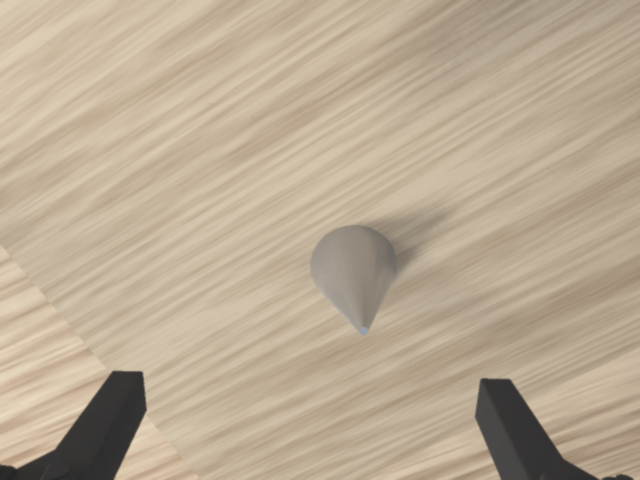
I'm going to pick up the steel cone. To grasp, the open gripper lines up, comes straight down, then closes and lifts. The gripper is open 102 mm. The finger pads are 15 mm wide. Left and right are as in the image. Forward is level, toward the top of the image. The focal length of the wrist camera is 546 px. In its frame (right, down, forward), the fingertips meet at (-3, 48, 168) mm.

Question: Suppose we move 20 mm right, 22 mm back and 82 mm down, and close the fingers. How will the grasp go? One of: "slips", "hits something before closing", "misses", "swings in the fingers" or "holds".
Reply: holds

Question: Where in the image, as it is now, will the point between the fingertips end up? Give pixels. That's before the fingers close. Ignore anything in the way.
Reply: (356, 327)

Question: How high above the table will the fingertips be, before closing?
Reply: 69 mm

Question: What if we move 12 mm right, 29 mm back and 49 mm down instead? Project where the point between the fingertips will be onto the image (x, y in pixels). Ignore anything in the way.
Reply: (341, 382)

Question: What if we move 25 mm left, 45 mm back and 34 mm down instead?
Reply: (249, 439)

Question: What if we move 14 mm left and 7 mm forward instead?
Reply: (265, 376)

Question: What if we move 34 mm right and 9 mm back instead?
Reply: (420, 418)

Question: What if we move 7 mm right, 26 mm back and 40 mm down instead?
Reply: (331, 388)

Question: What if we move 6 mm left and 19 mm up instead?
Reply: (288, 435)

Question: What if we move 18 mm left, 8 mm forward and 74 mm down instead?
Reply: (272, 274)
